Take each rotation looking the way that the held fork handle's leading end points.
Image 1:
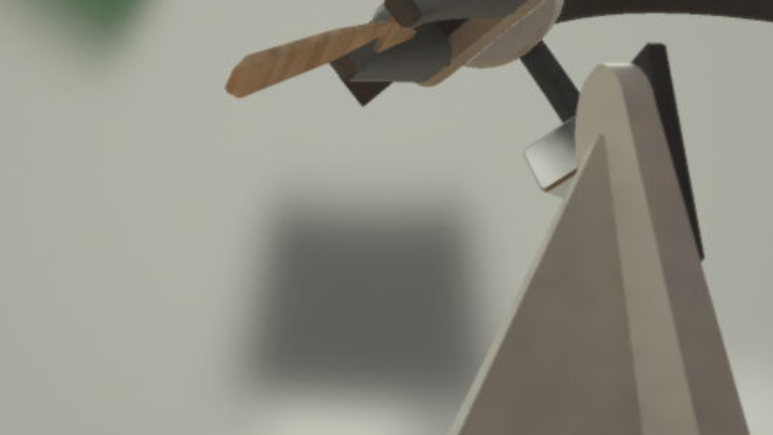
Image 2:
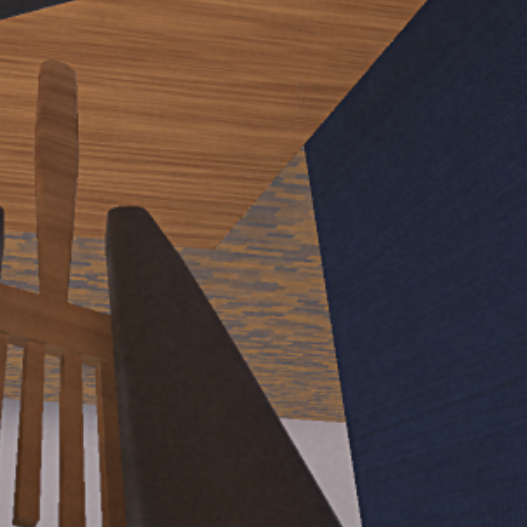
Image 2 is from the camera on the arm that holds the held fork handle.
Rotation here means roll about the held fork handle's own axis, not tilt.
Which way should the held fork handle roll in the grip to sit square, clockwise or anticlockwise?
anticlockwise
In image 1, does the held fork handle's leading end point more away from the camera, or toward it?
toward
